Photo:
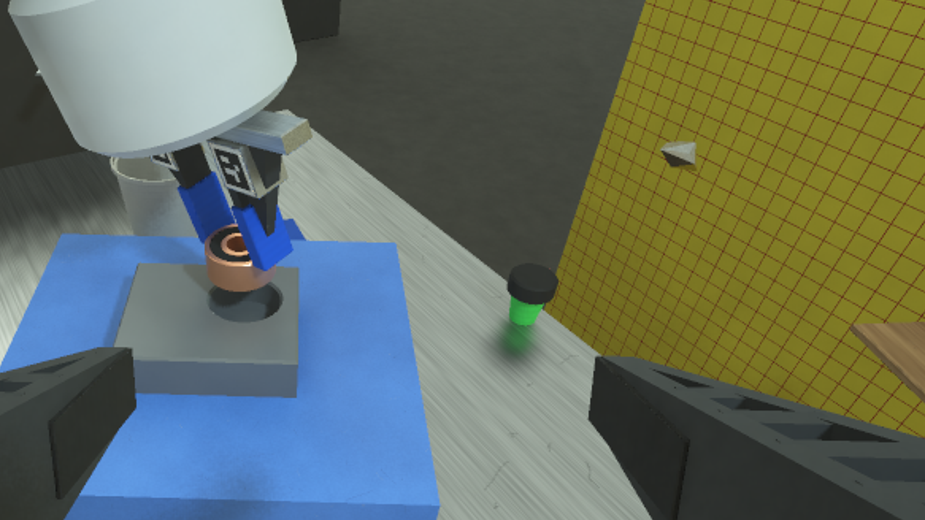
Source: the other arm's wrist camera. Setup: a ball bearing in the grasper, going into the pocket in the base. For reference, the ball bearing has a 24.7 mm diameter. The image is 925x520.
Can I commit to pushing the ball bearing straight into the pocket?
Not yet. Tilt the ball bearing's top 3.0 deg away from the camera, pivoting on its bottom. Move the ball bearing 1.0 mm right and 6.2 mm toward the camera. Then slide it straight in.
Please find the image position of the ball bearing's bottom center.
(241, 269)
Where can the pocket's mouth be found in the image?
(244, 298)
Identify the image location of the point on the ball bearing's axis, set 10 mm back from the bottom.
(240, 246)
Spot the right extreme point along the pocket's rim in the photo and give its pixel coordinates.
(280, 297)
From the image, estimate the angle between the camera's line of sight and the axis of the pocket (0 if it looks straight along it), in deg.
52.4 deg
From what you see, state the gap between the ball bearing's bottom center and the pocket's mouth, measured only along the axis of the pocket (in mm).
8.3 mm
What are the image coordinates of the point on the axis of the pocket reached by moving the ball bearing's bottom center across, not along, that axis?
(244, 279)
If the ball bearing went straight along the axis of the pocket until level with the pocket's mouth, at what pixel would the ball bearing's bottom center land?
(241, 288)
